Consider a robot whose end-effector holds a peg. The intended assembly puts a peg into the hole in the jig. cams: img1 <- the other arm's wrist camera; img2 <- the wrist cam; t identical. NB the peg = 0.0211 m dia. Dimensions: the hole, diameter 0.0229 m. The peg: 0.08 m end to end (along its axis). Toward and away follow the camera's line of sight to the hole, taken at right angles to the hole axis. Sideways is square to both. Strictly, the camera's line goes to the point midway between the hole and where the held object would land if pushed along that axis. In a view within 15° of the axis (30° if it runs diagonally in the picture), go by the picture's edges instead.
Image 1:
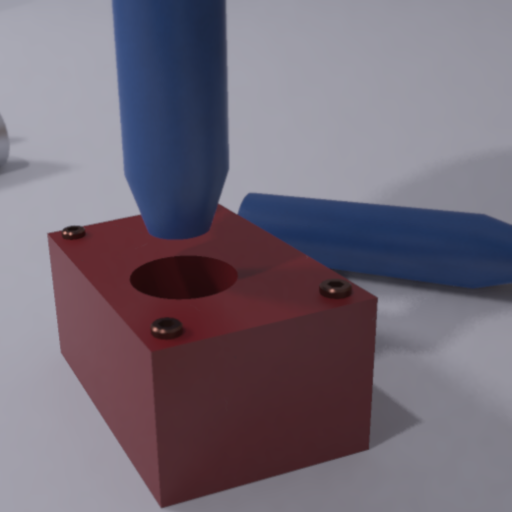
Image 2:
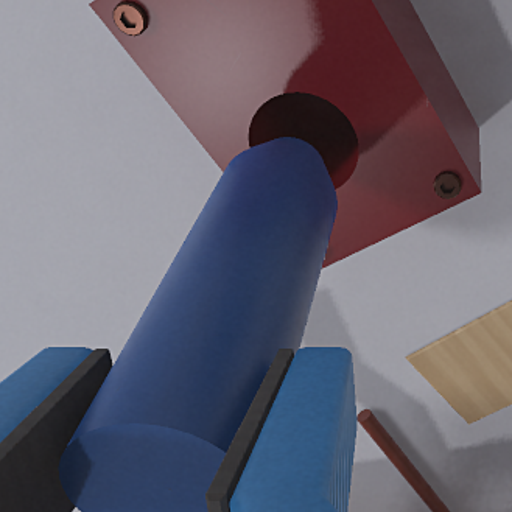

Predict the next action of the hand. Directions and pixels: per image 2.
It's lined up and straight, so slide it straight in.
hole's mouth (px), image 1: [183, 276]
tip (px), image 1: [178, 228]
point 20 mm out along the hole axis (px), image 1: [179, 187]
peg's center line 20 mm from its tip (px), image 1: [174, 134]
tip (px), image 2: [292, 168]
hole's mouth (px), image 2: [304, 146]
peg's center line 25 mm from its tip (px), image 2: [265, 233]
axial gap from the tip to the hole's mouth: 10.8 mm
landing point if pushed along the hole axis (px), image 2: [301, 145]
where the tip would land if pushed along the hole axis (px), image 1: [181, 275]
